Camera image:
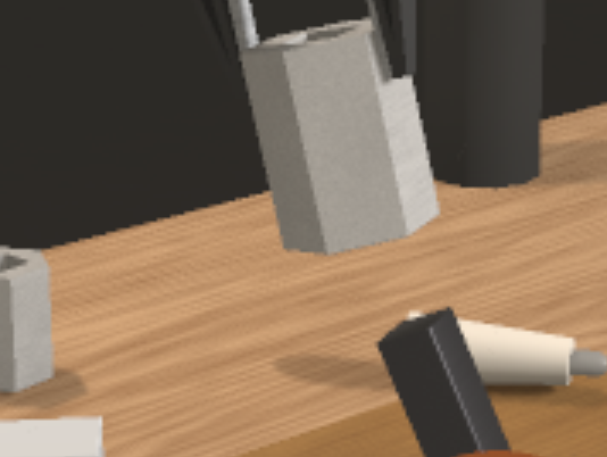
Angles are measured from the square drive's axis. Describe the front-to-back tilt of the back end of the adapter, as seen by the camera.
Leaning toward the camera

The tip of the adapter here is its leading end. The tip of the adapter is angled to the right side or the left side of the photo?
It is angled to the left side.

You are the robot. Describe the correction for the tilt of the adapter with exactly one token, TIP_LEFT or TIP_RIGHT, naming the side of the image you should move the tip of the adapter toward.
TIP_RIGHT

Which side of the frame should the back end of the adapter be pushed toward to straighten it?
Left

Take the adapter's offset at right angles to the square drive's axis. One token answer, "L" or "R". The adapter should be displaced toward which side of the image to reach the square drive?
R

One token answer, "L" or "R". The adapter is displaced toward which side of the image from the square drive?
L
